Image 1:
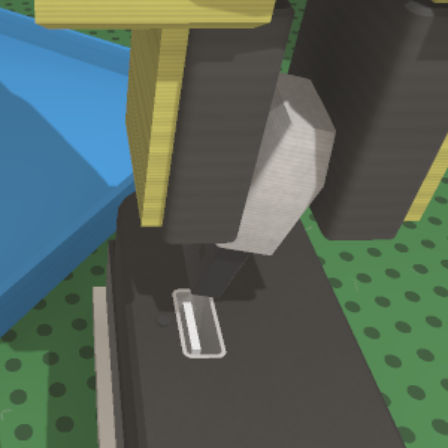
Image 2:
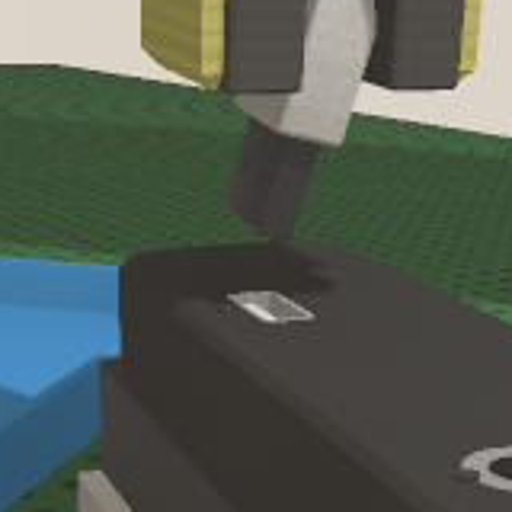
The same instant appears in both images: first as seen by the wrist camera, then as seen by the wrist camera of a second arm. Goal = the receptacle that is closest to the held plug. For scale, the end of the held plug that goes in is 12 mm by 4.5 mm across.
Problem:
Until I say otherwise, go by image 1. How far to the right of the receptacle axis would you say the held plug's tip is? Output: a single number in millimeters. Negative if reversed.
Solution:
-1.5
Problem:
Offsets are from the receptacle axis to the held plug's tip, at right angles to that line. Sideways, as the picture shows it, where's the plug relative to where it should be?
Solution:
Too far left
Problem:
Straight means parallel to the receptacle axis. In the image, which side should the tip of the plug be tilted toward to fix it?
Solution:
Right
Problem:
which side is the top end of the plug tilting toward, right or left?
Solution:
right
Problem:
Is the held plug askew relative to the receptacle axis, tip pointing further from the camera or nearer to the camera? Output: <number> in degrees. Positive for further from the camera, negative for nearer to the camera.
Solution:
3
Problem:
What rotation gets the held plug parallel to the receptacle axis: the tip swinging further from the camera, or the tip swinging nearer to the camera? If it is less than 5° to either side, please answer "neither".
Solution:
neither
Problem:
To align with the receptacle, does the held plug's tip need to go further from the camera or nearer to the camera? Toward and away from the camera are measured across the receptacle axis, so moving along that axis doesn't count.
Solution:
Nearer
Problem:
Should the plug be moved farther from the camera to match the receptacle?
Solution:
No
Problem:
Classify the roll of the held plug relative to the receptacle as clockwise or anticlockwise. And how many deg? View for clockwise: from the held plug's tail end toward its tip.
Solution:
Anticlockwise, 1°
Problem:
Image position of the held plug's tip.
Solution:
[198, 264]
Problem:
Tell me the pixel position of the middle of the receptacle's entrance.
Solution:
[197, 321]
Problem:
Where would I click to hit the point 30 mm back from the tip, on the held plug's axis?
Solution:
[297, 108]
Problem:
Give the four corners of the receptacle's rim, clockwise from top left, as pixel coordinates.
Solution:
[175, 292], [207, 291], [222, 354], [187, 354]
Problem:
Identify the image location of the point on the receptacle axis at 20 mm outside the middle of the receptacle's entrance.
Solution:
[216, 224]
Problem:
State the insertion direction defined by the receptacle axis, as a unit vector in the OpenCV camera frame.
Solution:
[-0.02, 0.78, 0.63]
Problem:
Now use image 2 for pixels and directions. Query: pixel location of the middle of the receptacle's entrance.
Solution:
[269, 306]
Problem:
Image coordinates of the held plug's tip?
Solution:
[256, 222]
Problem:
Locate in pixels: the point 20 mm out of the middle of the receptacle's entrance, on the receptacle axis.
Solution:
[271, 137]
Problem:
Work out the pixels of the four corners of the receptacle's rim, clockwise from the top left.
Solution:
[230, 295], [270, 292], [310, 317], [268, 320]
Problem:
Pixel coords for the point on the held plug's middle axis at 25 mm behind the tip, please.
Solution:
[318, 15]
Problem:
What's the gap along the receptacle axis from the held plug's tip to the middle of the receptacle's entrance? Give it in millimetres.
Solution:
9.6 mm
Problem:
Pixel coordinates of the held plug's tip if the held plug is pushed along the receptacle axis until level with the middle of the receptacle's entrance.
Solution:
[255, 301]
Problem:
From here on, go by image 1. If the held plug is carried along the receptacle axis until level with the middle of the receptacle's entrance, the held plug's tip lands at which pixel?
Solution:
[190, 307]
